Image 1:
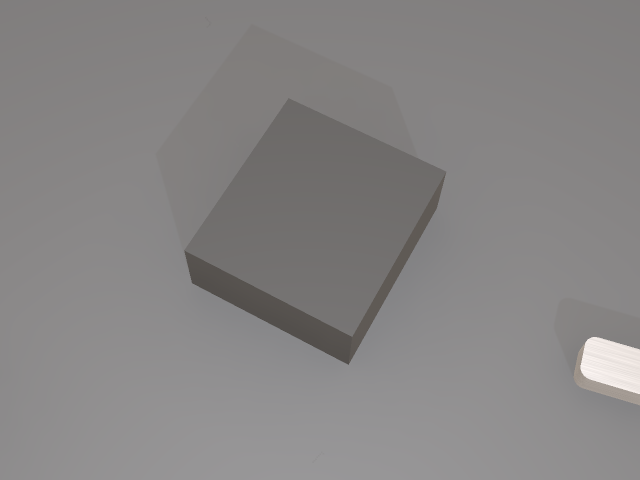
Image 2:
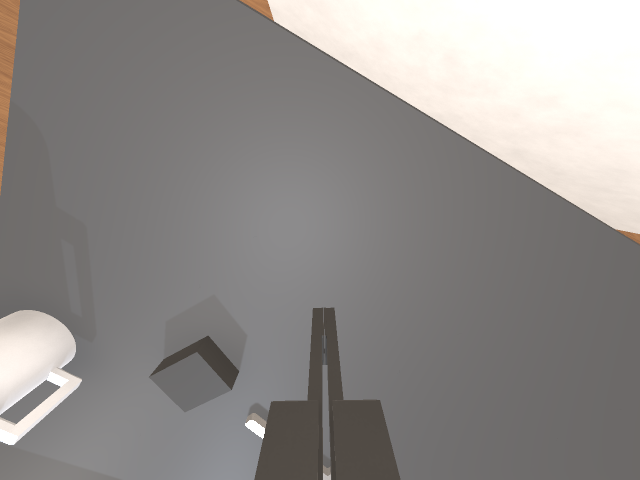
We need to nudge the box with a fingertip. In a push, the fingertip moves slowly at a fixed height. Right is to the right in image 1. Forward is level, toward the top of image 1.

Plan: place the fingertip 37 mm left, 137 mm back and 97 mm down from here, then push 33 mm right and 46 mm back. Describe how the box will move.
It slides, and turns clockwise by about 15° (seen from above).
